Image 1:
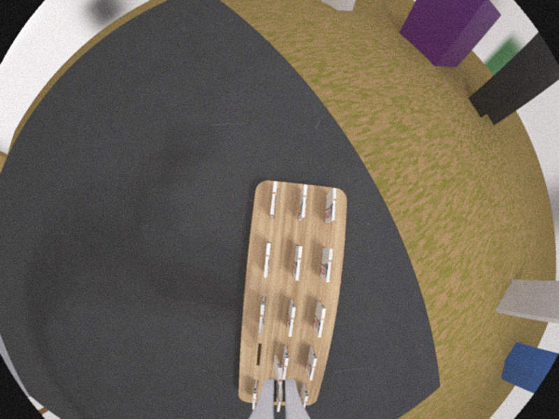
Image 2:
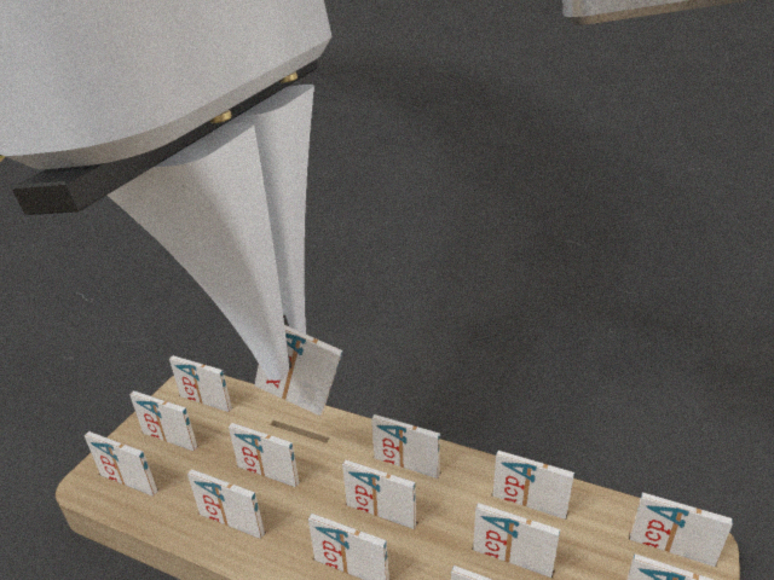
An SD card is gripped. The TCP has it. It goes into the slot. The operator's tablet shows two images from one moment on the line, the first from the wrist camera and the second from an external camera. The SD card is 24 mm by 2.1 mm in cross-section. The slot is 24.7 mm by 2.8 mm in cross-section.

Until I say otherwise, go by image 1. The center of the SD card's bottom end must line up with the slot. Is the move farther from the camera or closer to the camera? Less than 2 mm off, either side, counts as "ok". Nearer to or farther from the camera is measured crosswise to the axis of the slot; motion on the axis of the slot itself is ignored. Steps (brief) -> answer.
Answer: Image 1: leading end at [275, 369], slot at [258, 354]
Image 2: leading end at [288, 398], slot at [299, 430]
Let g be the gap along the axis, d the offset away from image 1's camera, and s the offset to the right in image 1
s ≈ 13.9 mm
In image 1 it looks 9.8 mm out along the axis: 0.55 g + 0.83 d - 0.06 s = 9.8
In image 2 it looks -1.8 mm across the axis (right is positive): -0.81 d - 0.58 s = -1.8
Solving: g = 31.0 mm, d = -7.7 mm
=> farther
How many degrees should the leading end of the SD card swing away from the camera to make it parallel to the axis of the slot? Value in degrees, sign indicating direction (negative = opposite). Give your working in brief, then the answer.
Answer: If it were straight, the SD card would be seen about 37° from end-on
It's seen about 18° from end-on
Its tail end leans 37 - 18 = 19° closer to the camera, so its leading end points farther from the camera
=> -19
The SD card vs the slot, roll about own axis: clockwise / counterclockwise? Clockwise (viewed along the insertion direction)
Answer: counterclockwise
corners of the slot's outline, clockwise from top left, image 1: [258, 343], [261, 343], [259, 365], [256, 365]
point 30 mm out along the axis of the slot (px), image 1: [255, 375]
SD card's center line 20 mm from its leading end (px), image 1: [278, 378]
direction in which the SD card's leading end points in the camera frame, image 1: [-0.10, 0.48, 0.87]
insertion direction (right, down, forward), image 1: [-0.02, 0.17, 0.99]
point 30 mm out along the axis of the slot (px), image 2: [289, 370]
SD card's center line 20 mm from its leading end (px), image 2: [298, 361]
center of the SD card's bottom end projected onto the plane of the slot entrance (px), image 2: [299, 463]
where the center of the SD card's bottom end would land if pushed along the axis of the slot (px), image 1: [275, 349]
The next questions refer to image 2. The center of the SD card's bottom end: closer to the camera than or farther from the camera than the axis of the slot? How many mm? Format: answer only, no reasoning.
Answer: 15.8 mm closer
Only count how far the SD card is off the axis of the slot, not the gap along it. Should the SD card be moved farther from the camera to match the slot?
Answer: Yes
